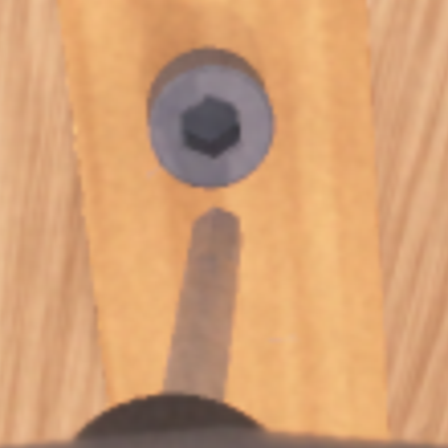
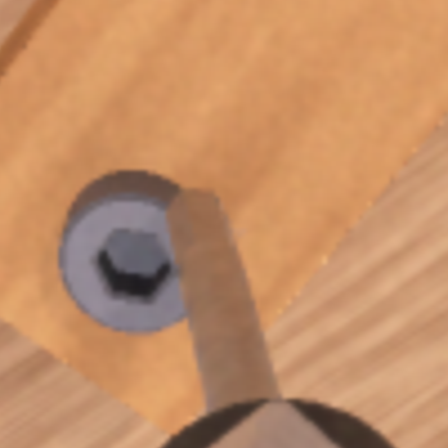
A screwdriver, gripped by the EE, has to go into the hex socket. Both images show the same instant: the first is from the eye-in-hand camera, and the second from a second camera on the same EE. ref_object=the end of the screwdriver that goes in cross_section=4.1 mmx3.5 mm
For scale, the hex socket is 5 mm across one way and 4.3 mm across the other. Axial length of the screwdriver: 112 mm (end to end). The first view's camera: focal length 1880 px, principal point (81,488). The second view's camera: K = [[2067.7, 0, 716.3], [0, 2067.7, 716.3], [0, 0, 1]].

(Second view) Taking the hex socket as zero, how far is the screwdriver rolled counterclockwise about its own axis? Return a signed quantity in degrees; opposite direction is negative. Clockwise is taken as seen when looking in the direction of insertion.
+3
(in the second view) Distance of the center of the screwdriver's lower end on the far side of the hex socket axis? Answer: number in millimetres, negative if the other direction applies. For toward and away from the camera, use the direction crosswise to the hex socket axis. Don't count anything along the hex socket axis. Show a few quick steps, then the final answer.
The second view: tip at (196,214), hex socket at (133,266)
The first view: tip at (218,229), hex socket at (212,129)
Let g be the gap along the axis, d the offset away from the second view's camera, and s the offset to the right in the second view
s ≈ 3.6 mm
In the second view it looks -4.1 mm out along the axis: 0.32 g + 0.95 d - 0.04 s = -4.1
In the first view it looks 7.5 mm out along the axis: 0.29 g - 0.88 d + 0.37 s = 7.5
Solving: g = 4.3 mm, d = -5.6 mm
Answer: -5.6
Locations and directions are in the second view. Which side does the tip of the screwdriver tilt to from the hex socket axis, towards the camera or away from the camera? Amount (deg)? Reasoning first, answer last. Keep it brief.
Tip at (196,214)
20 mm back along its center line: (228,339)
If it were straight, that would be at (188,319)
The difference has a component of 13.9 px away from the camera
At about 16.48 px/mm, that's 13.9 / 16.48 = 0.8 mm
Its tail end leans asin(0.8 / 20) = 2° that way, so its tip points towards the camera
Answer: towards, 2 deg
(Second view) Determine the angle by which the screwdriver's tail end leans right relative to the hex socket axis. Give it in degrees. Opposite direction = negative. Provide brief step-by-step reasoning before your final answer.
Tip at (196,214)
20 mm back along its center line: (228,339)
If it were straight, that would be at (188,319)
The difference has a component of 41.6 px right
At about 17.97 px/mm, that's 41.6 / 17.97 = 2.3 mm
Its tail end leans asin(2.3 / 20) = 7° that way, so its tip points left
Answer: +7
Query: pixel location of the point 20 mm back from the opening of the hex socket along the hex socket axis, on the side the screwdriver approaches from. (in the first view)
(230,214)
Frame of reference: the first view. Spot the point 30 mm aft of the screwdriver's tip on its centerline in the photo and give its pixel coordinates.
(192,402)
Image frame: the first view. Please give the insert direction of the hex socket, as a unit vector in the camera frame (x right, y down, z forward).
[0.00, -0.46, 0.89]
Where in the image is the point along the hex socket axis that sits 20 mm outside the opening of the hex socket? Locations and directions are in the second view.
(117,375)
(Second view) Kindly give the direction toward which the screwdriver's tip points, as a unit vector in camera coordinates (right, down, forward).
[-0.29, -0.55, 0.78]
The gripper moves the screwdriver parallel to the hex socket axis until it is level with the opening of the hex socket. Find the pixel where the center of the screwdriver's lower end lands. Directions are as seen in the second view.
(198,195)
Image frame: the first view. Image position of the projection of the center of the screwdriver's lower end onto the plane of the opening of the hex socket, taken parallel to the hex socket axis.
(214,211)
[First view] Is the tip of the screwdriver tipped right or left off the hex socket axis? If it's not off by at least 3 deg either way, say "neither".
right
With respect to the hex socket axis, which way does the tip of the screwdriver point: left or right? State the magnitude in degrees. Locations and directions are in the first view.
right, 7 deg
